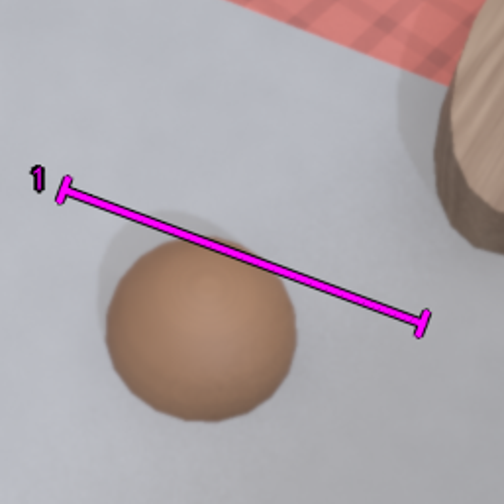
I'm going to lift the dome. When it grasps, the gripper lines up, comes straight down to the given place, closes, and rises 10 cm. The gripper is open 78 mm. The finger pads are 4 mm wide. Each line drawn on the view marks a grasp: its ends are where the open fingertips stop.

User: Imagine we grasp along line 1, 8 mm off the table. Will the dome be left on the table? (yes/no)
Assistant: yes
